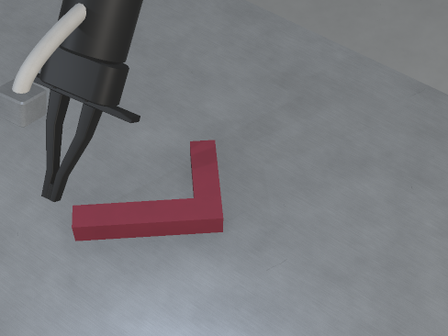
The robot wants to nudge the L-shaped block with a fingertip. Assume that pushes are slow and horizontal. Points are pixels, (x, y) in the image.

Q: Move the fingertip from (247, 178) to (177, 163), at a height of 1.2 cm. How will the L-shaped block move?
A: It slides, and turns counterclockwise by about 25° (seen from above).
